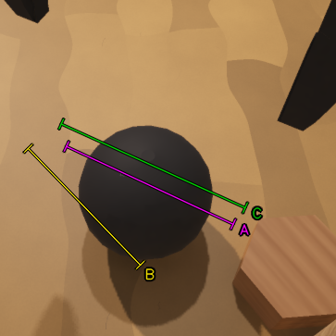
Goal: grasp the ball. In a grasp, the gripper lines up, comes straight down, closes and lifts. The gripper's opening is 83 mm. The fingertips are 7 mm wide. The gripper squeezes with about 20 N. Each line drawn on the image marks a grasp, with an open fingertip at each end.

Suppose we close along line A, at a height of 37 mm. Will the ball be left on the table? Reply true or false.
false
